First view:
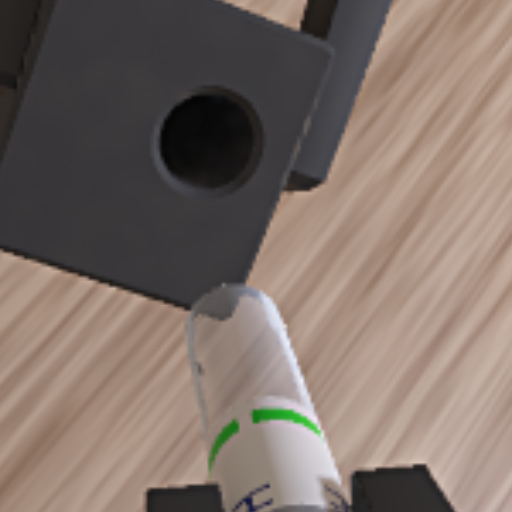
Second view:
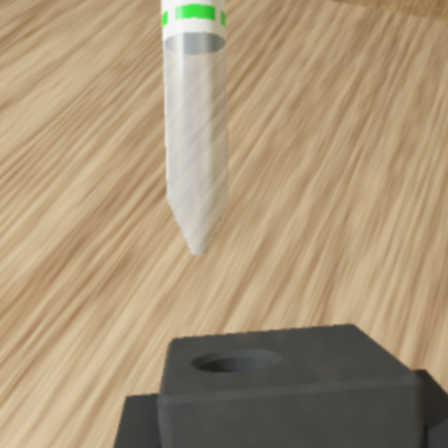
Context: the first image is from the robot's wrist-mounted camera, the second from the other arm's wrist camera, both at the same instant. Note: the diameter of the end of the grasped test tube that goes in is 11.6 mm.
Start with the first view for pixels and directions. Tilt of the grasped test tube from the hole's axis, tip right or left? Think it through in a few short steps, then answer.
Tip at (224, 296)
30 mm back along its center line: (254, 406)
If it were straight, that would be at (282, 379)
The difference has a component of 26.8 px left
At about 9.38 px/mm, that's 26.8 / 9.38 = 2.9 mm
Its rear end leans asin(2.9 / 30) = 6° that way, so its tip points right
Answer: Right
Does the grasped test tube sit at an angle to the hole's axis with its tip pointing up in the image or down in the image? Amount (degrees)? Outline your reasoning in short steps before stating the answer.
Tip at (224, 296)
30 mm back along its center line: (254, 406)
If it were straight, that would be at (282, 379)
The difference has a component of 26.7 px down in the image
At about 8.96 px/mm, that's 26.7 / 8.96 = 3.0 mm
Its rear end leans asin(3.0 / 30) = 6° that way, so its tip points up in the image
Answer: Up, 6°
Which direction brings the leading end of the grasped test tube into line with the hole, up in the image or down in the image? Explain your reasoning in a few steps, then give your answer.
Tip at (224, 296), hole at (208, 143)
Gap along the axis ≈ 16.8 mm
Pushed straight in, it lands at (199, 261)
Its miss has a component of 117.4 px down in the image
Scale that way ≈ 7.22 px/mm
Offset = 117.4 / 7.22 = 16.3 mm
Answer: Up
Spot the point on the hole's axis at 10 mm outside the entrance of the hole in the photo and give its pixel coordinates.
(223, 157)
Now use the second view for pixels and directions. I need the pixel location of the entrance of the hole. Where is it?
(236, 360)
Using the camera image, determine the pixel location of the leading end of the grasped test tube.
(199, 254)
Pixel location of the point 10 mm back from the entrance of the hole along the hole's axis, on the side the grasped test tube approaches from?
(232, 301)
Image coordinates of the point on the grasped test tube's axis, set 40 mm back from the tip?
(194, 38)
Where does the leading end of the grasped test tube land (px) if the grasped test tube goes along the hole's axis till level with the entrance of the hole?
(206, 341)
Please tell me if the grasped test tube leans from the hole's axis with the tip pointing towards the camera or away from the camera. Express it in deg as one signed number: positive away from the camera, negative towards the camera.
-7
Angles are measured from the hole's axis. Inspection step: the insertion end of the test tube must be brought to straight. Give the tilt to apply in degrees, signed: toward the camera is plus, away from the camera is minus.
-7°
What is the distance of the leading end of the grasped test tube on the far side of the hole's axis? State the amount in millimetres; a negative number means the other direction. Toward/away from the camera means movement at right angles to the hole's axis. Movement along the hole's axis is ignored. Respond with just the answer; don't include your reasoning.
15.5
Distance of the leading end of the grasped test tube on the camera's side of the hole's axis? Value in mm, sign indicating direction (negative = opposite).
-15.5
